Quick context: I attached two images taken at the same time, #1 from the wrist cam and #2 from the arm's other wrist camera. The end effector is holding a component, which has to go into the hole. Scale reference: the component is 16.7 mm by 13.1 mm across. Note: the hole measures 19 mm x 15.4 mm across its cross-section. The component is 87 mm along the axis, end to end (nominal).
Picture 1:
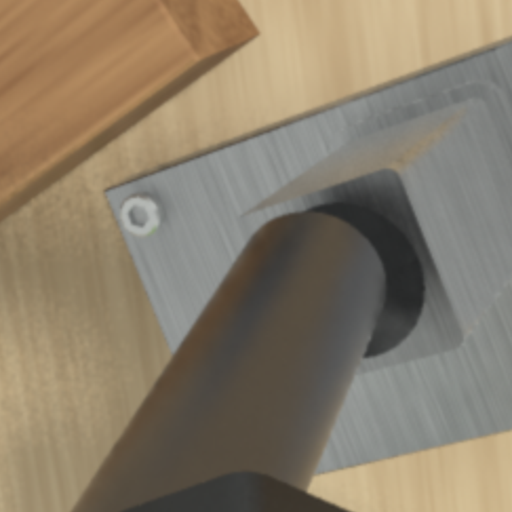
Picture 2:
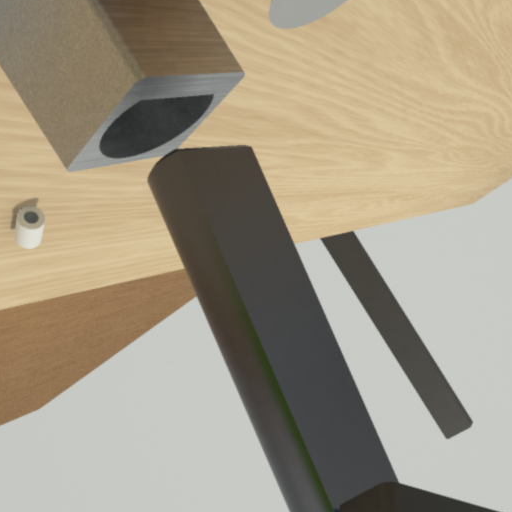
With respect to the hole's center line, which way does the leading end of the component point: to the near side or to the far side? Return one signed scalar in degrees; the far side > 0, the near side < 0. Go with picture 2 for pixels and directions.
4
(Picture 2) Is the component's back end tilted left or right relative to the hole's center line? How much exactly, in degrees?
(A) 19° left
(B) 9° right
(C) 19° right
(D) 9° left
D
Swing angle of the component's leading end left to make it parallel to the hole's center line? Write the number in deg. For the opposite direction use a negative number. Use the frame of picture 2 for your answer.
9
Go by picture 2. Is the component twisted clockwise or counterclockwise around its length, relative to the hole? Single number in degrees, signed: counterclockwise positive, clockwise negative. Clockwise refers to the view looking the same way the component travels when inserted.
7
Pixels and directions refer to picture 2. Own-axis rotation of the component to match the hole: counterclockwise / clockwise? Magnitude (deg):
clockwise, 7°
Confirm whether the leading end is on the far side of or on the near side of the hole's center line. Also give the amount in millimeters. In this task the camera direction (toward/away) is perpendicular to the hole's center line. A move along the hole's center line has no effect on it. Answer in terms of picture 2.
far side, 2.1 mm
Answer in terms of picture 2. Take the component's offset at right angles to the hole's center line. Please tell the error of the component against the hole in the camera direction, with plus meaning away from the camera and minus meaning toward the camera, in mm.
+2.1 mm
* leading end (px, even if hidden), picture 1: (313,278)
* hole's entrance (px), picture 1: (345,281)
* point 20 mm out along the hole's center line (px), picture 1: (283,339)
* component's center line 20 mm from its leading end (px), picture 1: (269,360)
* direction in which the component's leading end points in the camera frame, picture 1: [0.32, -0.35, 0.88]
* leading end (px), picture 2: (198,159)
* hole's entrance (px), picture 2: (158,121)
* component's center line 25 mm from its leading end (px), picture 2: (263,309)
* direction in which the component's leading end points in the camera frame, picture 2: [-0.40, -0.91, 0.04]
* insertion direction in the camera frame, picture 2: [-0.53, -0.85, -0.03]
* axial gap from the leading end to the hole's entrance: 7.3 mm
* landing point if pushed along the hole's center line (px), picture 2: (172,119)
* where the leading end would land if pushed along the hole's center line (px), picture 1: (334,259)
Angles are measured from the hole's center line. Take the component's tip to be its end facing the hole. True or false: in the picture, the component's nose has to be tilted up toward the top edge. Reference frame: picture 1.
False
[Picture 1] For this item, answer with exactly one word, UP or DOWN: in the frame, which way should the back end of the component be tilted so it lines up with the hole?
UP
